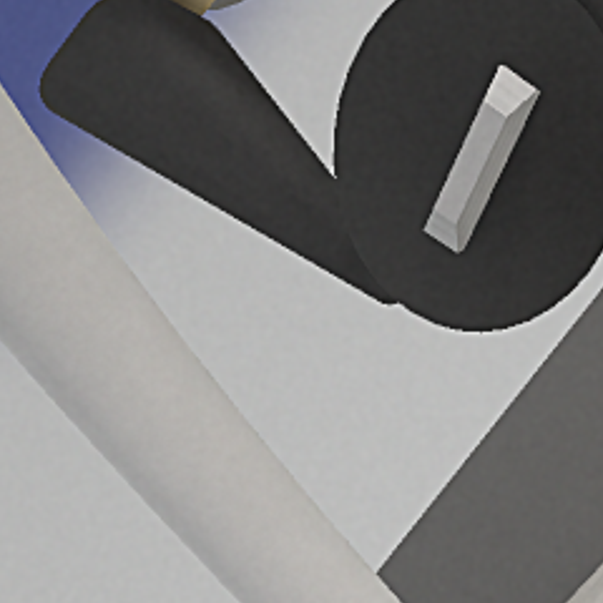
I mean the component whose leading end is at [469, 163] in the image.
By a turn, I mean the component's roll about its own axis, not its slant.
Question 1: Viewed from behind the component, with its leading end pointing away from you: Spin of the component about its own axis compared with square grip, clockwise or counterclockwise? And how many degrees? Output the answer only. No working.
clockwise, 16°
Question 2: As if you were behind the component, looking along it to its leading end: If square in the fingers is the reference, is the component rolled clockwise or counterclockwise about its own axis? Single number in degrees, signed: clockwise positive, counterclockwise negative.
+16
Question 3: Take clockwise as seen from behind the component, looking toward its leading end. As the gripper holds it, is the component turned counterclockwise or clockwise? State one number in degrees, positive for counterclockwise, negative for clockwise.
-16
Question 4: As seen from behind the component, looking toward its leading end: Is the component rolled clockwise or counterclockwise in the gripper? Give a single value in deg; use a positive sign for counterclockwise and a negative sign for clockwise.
-16
